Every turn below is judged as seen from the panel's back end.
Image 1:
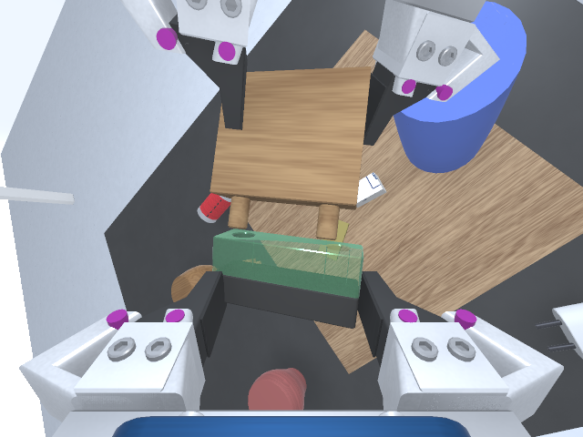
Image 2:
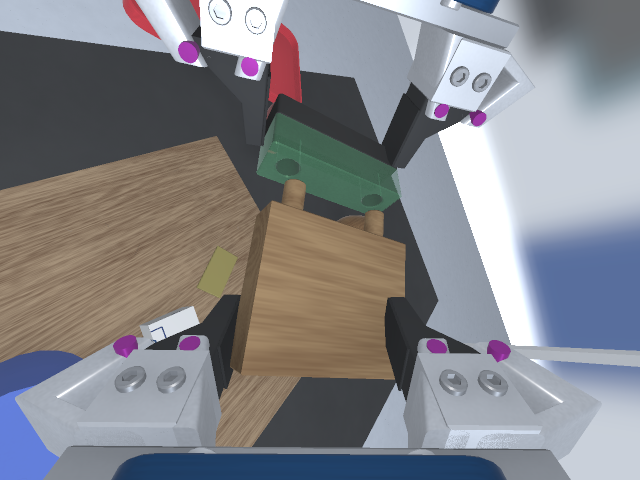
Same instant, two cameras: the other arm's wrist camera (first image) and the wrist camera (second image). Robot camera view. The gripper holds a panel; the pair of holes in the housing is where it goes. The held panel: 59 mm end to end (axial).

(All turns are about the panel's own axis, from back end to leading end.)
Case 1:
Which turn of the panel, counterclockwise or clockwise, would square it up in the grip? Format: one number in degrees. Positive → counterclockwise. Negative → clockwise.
29
